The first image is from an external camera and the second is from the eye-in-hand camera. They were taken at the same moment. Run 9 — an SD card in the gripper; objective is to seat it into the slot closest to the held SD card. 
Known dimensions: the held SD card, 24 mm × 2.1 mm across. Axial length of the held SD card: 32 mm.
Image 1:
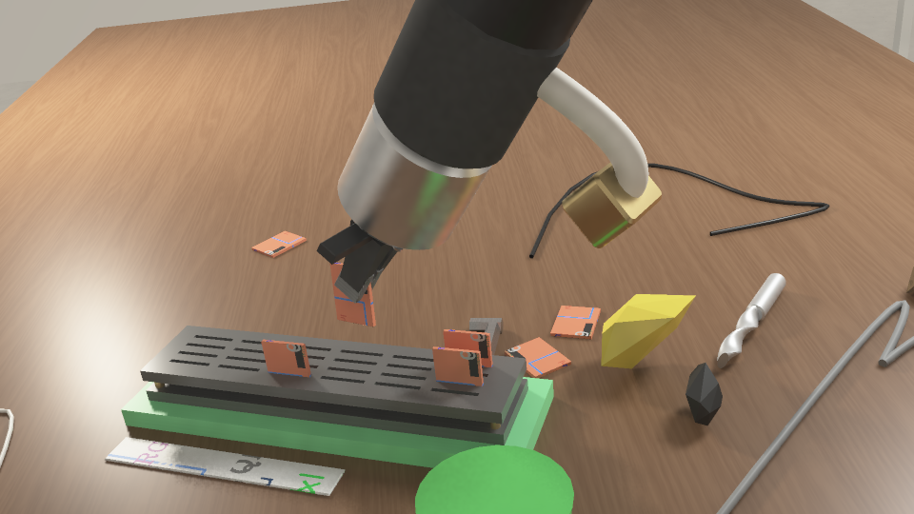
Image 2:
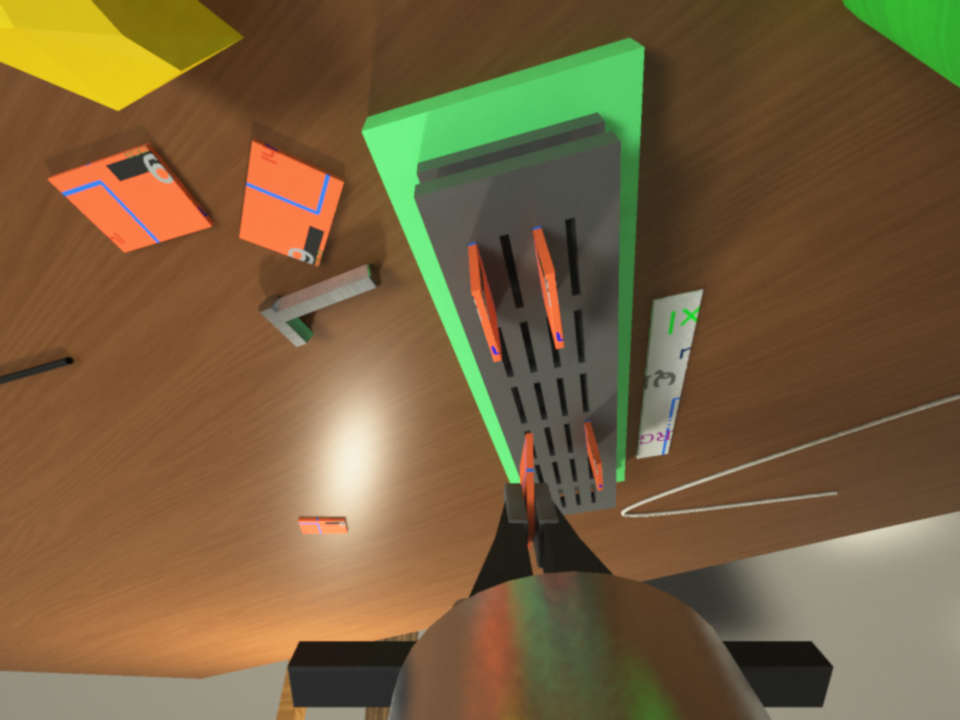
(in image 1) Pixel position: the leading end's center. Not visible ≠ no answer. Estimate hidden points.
[356, 322]

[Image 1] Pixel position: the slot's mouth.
[361, 353]

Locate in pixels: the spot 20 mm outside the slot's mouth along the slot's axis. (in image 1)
[356, 320]

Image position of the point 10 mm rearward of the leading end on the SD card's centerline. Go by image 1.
[354, 305]

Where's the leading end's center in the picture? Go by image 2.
[526, 449]

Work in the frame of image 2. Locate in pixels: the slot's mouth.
[519, 406]

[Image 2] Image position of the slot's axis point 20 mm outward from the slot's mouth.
[526, 453]

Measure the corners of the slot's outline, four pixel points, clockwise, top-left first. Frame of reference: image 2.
[510, 387], [517, 386], [527, 422], [521, 424]

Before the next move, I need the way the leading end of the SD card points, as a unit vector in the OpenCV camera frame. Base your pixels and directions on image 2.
[0.06, -0.77, 0.63]

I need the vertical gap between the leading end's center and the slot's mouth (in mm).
18.8 mm

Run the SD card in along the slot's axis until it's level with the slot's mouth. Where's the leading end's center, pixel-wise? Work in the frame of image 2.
[519, 406]

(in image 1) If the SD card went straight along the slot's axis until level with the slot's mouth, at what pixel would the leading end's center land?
[361, 353]

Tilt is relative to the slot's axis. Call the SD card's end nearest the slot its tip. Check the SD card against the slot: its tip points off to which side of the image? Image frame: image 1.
Left

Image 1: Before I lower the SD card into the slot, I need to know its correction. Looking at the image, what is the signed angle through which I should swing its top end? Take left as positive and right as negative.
2°

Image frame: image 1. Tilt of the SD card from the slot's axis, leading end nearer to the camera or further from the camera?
nearer

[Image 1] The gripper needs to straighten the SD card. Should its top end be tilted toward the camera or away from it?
toward

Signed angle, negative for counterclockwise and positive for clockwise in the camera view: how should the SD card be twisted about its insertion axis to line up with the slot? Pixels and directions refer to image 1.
-14°

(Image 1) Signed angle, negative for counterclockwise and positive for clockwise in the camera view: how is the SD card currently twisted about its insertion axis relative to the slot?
14°
